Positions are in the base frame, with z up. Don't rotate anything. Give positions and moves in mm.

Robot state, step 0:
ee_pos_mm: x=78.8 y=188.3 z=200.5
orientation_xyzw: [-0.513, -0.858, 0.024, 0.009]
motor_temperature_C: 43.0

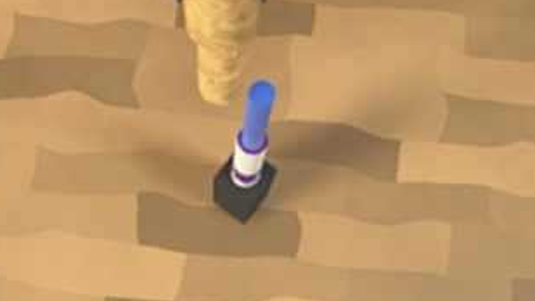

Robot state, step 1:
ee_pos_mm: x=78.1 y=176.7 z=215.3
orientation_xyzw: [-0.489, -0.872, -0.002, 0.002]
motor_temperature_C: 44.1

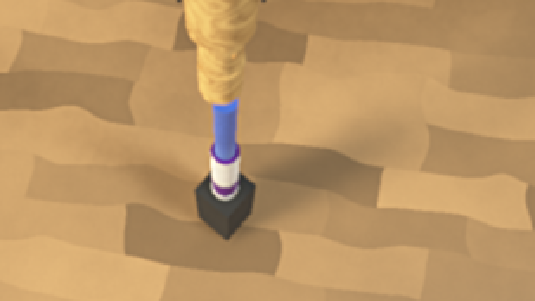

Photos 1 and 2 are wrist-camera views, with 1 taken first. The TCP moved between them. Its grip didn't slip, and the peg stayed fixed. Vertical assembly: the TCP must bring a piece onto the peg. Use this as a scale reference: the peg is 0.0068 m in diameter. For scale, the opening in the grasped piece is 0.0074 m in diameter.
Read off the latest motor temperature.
44.1 C

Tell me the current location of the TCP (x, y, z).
x=78.1 y=176.7 z=215.3

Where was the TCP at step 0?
x=78.8 y=188.3 z=200.5
